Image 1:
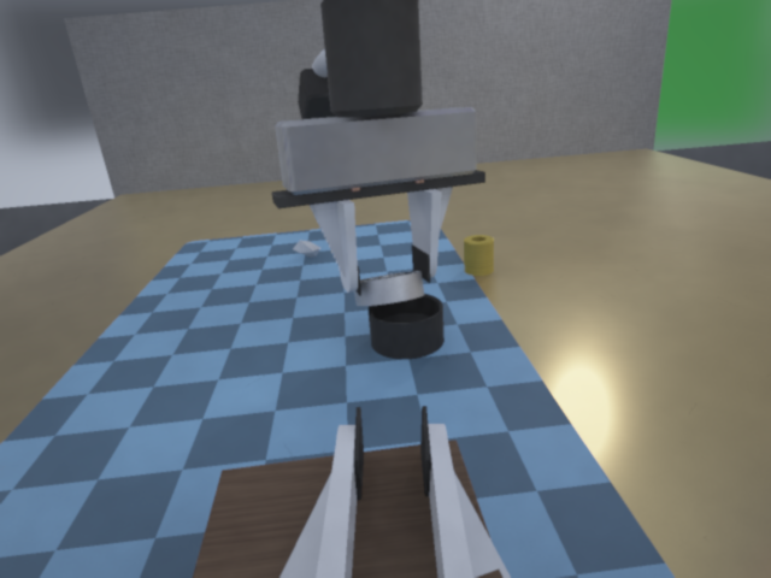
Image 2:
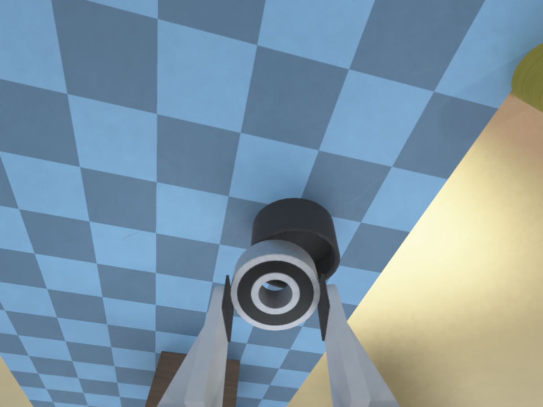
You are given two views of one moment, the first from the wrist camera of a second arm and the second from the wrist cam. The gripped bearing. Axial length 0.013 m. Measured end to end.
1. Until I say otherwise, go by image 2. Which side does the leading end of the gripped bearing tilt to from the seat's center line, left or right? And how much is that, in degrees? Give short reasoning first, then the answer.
Leading end at (275, 277)
10 mm back along its center line: (275, 289)
If it were straight, that would be at (274, 295)
The difference has a component of 0.7 px right
At about 2.29 px/mm, that's 0.7 / 2.29 = 0.3 mm
Its back end leans asin(0.3 / 10) = 2° that way, so its leading end points left
Final answer: Left, 2 degrees

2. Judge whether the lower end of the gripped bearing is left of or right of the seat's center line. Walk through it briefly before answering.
Leading end at (275, 277), seat at (294, 261)
Gap along the axis ≈ 7.5 mm
Pushed straight in, it lands at (275, 264)
Its miss has a component of 19.4 px left
Scale that way ≈ 2.08 px/mm
Offset = 19.4 / 2.08 = 9.3 mm
Final answer: Left

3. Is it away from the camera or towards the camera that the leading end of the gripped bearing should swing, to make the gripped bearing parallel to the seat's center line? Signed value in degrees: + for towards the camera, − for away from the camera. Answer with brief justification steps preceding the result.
If it were straight, the gripped bearing would be seen about 52° from end-on
It's seen about 33° from end-on
Its back end leans 52 - 33 = 19° towards the camera, so its leading end points away from the camera
Final answer: 19
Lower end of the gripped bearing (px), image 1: (390, 299)
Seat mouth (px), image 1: (405, 306)
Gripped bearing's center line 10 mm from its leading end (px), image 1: (387, 282)
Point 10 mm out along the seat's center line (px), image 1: (404, 290)
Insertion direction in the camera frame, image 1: [0.08, 0.92, 0.39]
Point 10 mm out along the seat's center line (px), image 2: (295, 278)
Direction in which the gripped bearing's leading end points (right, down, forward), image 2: [0.00, -0.33, 0.94]
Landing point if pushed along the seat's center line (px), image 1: (391, 311)
